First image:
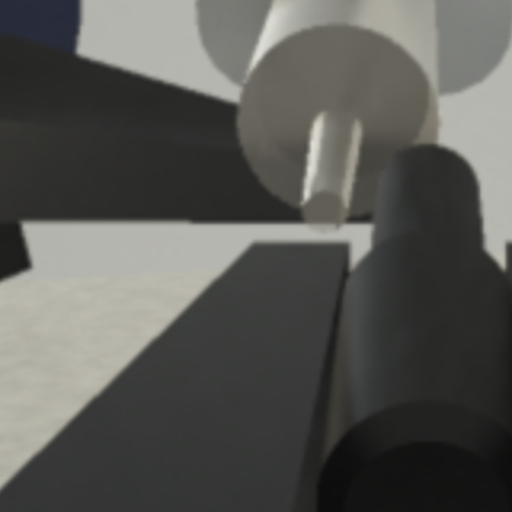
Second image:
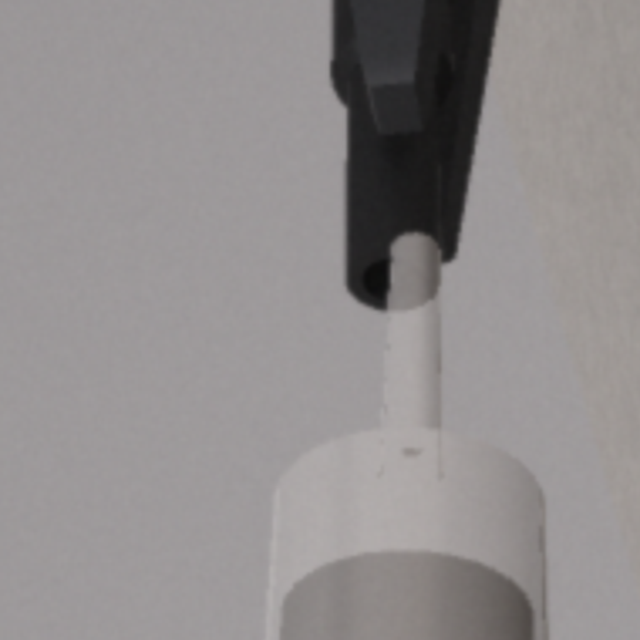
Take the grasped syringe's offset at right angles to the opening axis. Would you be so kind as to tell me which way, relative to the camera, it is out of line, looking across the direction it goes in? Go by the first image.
Away from the camera

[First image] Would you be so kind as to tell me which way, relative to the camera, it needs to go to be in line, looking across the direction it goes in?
Toward the camera

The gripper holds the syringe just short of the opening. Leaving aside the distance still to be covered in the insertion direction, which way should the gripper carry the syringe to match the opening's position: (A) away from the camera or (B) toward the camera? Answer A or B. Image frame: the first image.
B

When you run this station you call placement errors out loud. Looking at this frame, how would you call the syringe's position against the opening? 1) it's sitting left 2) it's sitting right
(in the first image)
1

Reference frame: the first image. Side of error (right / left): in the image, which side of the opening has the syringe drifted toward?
Left
